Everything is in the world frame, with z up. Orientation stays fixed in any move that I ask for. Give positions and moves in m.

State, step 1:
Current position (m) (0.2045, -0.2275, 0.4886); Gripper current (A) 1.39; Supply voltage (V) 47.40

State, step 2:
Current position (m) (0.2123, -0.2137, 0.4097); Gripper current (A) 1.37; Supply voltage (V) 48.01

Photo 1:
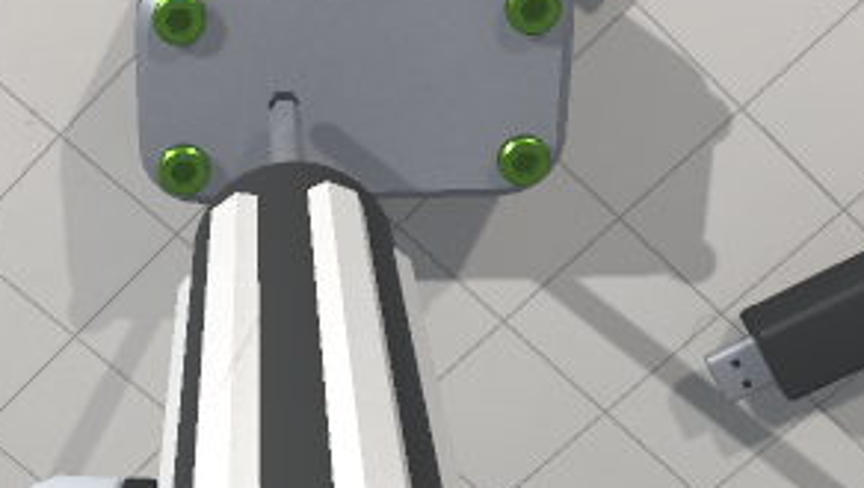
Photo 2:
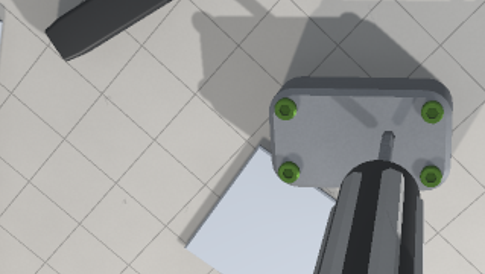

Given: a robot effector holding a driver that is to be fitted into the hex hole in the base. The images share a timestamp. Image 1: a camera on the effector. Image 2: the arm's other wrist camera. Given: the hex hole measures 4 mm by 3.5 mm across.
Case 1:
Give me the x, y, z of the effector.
(0.2123, -0.2137, 0.4097)
